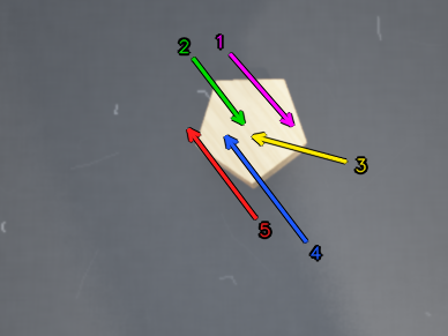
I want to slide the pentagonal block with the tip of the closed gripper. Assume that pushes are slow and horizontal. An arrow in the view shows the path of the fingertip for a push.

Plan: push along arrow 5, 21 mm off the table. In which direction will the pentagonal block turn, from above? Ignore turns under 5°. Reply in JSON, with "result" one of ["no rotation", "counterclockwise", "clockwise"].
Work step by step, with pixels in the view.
The push goes from (255, 217) to (189, 130).
In the view, it goes mostly up.
The center of mass is at (251, 132).
The push's line passes left of the center of mass.
Pushing up, left of the center of mass, turns it clockwise.
Answer: {"result": "clockwise"}
